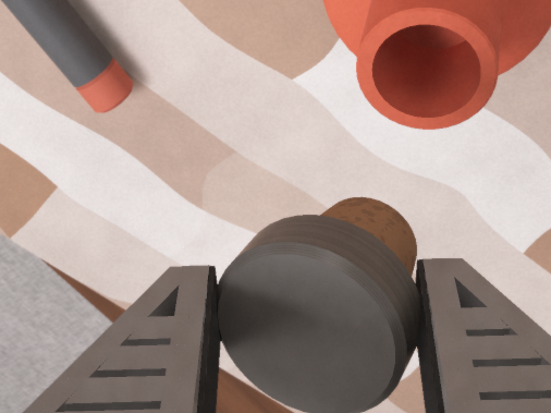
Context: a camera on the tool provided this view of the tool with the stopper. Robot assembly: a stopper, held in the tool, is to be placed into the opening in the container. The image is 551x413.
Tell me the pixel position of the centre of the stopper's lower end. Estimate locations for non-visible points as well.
(367, 243)

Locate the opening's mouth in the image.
(425, 72)

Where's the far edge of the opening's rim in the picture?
(417, 117)

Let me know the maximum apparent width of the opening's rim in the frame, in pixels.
109

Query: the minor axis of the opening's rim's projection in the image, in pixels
93

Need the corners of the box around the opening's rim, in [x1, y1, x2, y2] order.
[372, 24, 480, 117]

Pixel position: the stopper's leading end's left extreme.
(319, 229)

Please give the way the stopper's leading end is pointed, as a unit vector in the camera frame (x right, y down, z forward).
[0.37, -0.48, 0.79]

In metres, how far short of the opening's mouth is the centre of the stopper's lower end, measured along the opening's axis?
0.040 m

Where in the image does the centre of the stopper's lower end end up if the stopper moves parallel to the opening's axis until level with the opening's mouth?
(398, 79)

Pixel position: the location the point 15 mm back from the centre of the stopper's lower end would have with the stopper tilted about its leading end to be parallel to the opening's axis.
(352, 324)

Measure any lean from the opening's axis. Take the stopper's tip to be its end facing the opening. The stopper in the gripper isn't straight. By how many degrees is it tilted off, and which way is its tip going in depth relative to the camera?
11°, tip away from the camera

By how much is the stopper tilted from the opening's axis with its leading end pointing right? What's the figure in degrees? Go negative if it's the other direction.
13

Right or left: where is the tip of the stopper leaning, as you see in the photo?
right

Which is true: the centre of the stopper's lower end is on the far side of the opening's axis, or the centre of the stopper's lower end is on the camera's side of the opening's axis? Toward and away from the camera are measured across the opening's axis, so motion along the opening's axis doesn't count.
Far side

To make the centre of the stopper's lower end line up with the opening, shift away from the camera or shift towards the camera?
Towards
